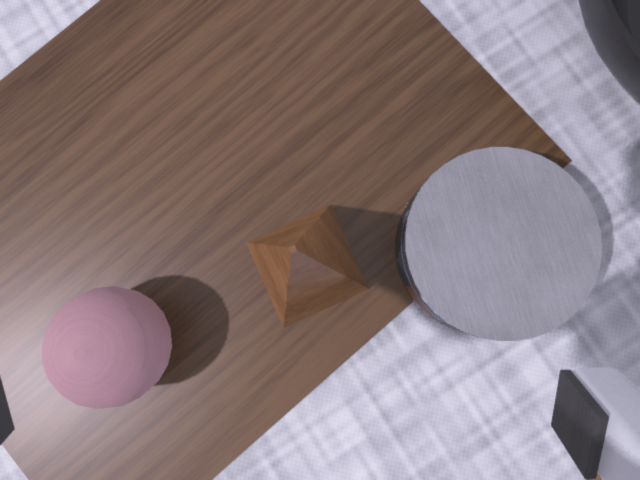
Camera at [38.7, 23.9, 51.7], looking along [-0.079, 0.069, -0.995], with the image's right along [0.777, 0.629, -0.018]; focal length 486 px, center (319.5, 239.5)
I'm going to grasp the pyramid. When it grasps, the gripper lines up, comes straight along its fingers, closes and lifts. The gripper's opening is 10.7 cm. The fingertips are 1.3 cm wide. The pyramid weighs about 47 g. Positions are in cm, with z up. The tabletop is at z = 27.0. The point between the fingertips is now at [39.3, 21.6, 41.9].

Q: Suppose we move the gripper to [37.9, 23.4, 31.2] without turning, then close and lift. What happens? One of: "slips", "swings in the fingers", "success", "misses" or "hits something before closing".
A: success
